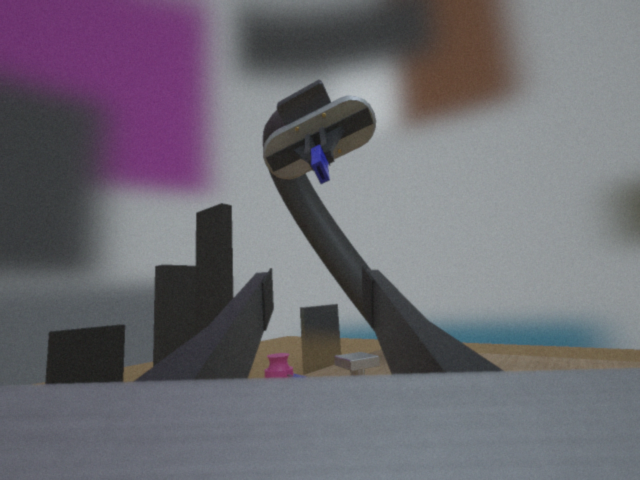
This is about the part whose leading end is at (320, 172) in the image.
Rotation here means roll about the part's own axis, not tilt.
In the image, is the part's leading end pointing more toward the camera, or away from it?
toward
